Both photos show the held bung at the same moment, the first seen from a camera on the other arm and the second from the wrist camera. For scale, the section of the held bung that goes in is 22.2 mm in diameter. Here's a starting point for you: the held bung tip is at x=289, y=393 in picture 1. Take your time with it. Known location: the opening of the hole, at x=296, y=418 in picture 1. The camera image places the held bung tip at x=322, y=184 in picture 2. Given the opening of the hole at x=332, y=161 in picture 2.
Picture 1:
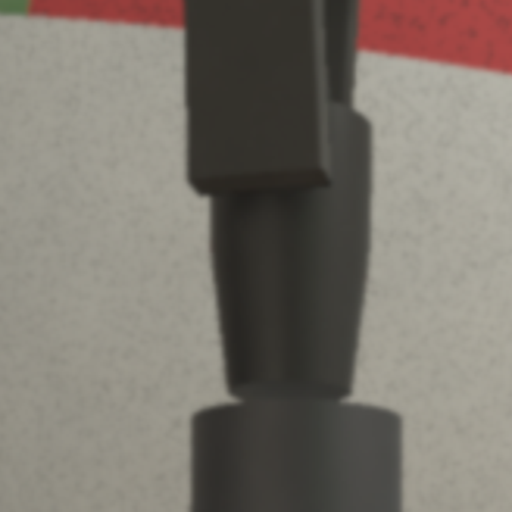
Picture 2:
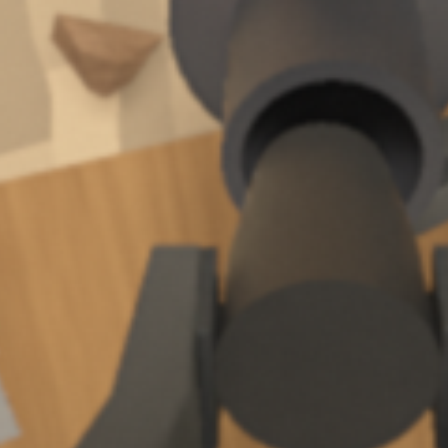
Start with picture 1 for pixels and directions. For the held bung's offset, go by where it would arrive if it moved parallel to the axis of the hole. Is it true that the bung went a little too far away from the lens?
Yes
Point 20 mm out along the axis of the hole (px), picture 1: x=297, y=275
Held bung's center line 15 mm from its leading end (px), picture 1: x=290, y=287
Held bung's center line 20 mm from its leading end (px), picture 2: x=324, y=274
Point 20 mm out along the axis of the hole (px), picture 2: x=335, y=247
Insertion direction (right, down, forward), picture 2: [0.02, -0.53, 0.85]
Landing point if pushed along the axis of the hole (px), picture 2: x=321, y=169
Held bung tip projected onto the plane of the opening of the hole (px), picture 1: x=289, y=420
